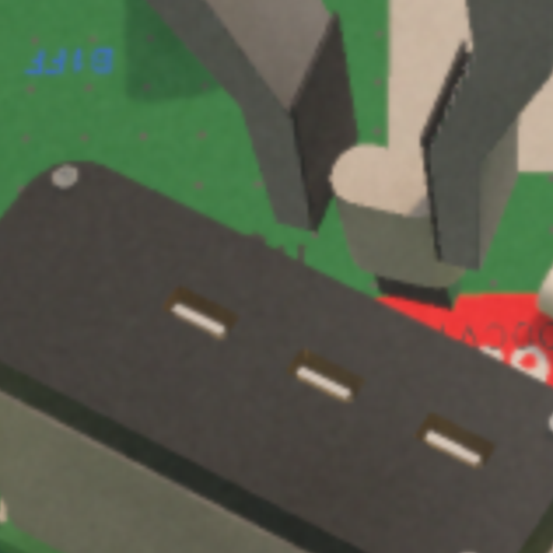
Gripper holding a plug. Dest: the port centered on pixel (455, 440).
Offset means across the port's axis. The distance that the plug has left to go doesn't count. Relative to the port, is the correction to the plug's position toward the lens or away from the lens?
Toward the lens
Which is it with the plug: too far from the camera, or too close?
Too far from the camera, 9 mm.
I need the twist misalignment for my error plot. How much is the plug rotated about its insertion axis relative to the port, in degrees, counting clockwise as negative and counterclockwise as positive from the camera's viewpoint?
13°
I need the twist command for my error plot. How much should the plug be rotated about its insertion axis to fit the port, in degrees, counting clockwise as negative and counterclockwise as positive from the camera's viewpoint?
-13°
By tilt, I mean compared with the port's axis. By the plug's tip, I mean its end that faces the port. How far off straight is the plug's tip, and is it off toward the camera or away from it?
2°, away from the camera
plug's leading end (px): (421, 291)
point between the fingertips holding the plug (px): (397, 198)
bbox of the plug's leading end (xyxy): [379, 270, 462, 312]
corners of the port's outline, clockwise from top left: (430, 411), (497, 444), (480, 470), (413, 436)
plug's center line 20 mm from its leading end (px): (404, 227)
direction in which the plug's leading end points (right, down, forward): [0.06, 0.55, 0.83]
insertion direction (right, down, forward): [0.05, 0.58, 0.81]
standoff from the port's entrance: 33 mm
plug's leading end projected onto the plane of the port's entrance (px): (444, 394)
